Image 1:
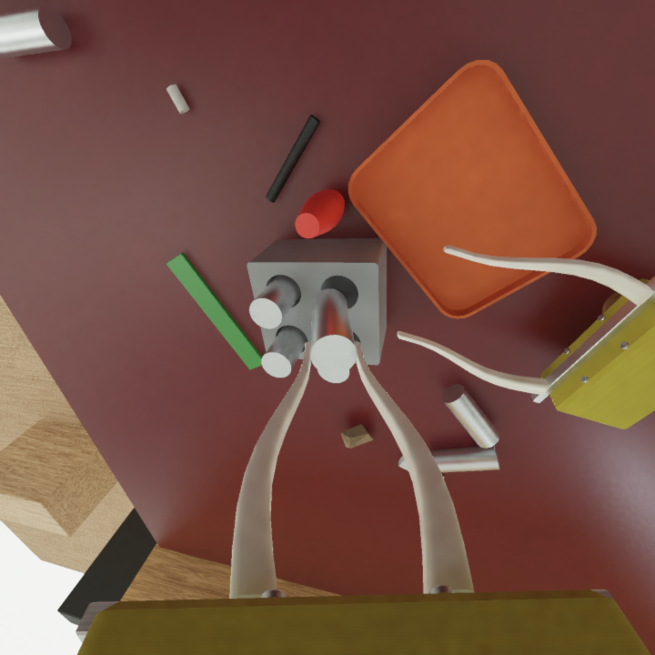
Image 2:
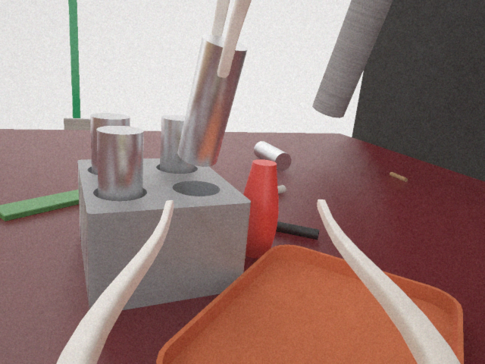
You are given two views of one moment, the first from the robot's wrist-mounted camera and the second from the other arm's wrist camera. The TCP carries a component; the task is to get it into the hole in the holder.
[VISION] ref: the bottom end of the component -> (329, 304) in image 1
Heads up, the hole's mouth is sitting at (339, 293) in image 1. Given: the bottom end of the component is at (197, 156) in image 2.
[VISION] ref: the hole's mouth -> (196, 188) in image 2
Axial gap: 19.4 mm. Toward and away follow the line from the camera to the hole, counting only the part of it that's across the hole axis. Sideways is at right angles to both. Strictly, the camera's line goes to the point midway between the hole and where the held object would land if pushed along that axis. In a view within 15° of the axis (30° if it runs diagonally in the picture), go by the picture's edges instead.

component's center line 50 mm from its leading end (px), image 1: (332, 339)
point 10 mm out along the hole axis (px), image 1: (336, 299)
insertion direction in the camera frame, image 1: [0.25, -0.52, 0.82]
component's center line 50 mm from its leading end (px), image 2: (217, 76)
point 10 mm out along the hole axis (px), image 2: (197, 172)
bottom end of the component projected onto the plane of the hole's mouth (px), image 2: (195, 186)
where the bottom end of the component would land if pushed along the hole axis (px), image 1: (335, 293)
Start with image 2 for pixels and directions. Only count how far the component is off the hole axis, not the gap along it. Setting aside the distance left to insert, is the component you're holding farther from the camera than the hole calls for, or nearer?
Farther
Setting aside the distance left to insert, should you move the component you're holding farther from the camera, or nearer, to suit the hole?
Nearer
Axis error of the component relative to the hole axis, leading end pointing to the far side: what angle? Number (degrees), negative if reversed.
14
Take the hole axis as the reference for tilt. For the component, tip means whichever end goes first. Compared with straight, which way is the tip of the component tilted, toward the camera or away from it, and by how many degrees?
Away from the camera, 14°
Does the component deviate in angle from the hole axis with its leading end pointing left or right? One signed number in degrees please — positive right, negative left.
-9
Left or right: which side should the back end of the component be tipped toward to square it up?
Left
